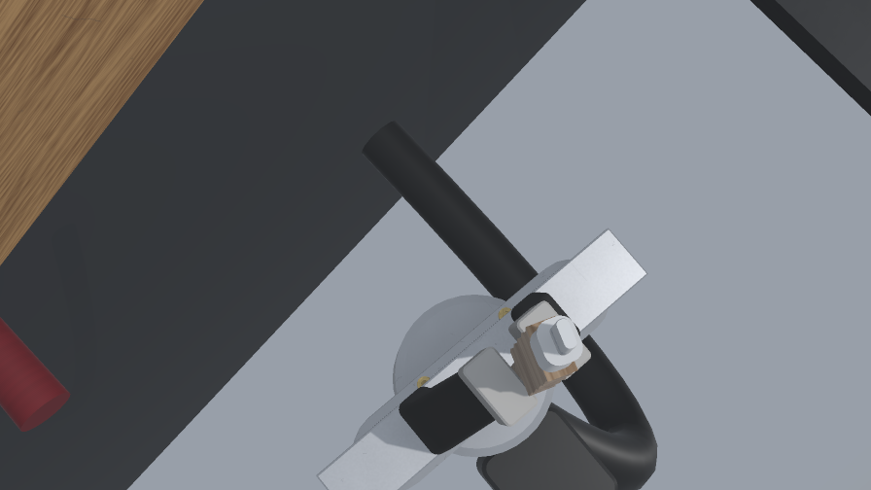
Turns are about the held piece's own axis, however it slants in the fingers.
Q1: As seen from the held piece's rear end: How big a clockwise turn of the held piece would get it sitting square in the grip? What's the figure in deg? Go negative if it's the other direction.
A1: 19
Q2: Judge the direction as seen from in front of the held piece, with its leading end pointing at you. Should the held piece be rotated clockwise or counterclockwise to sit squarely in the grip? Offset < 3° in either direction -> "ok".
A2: Counterclockwise
